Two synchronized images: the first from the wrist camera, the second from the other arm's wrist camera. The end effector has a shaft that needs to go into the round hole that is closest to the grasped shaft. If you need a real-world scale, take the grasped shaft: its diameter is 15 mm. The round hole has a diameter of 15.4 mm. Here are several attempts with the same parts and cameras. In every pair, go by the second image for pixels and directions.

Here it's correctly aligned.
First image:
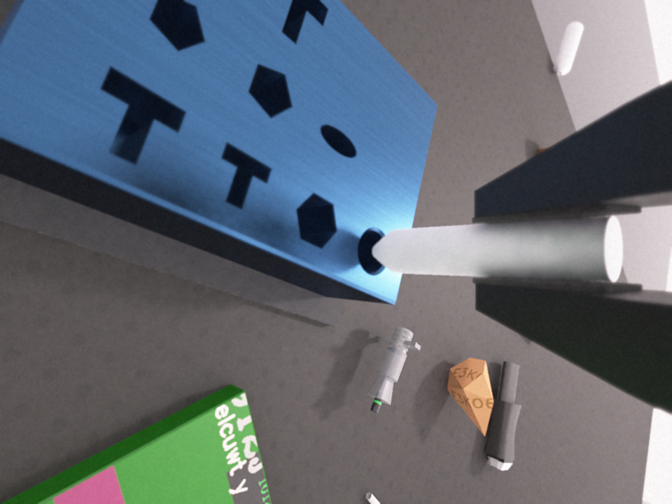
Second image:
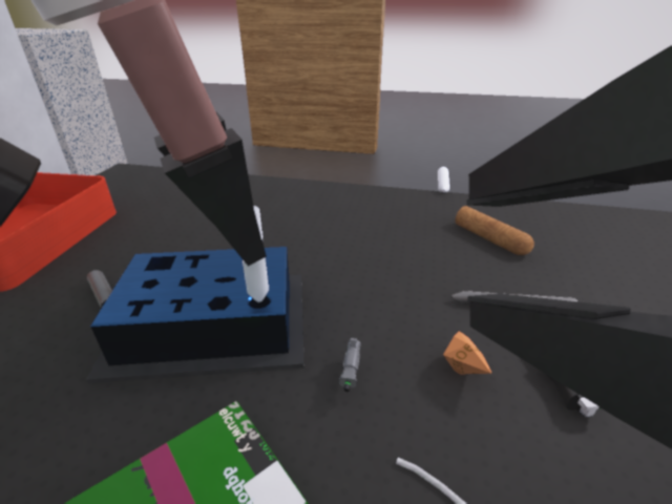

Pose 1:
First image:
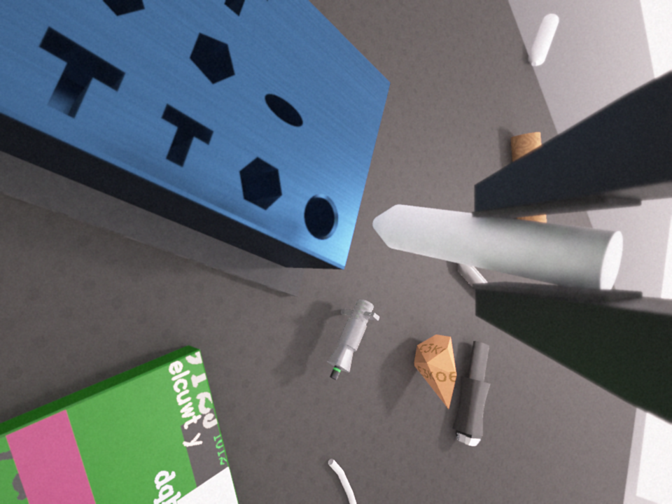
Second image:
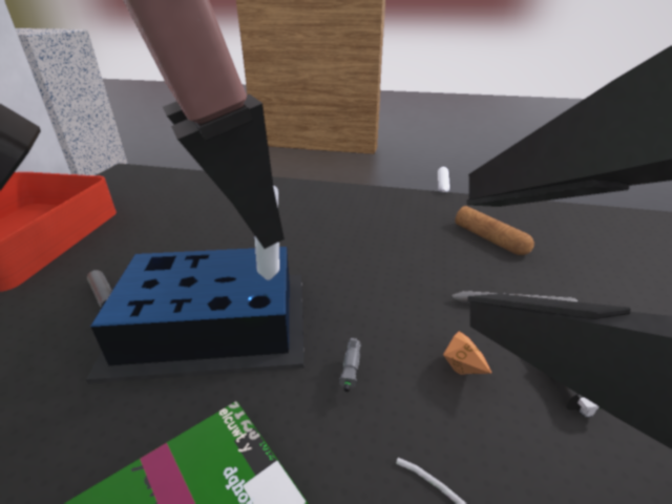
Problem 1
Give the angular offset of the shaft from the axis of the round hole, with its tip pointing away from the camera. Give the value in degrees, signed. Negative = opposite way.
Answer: 10

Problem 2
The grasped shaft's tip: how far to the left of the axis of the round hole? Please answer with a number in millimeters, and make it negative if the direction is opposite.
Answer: -8.3

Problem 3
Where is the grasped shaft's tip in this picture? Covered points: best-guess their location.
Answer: (268, 277)

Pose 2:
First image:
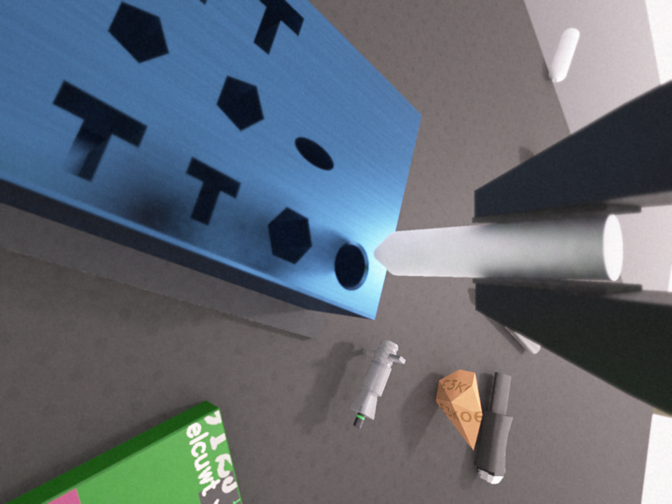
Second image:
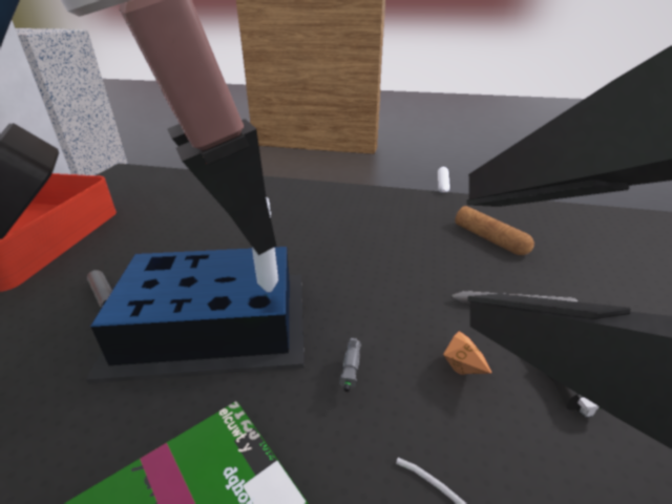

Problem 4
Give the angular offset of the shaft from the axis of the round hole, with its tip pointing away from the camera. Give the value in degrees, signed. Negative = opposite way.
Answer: -1

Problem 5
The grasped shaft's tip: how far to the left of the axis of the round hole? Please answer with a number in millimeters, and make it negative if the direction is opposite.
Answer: -7.8

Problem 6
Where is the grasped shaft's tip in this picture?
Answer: (269, 290)
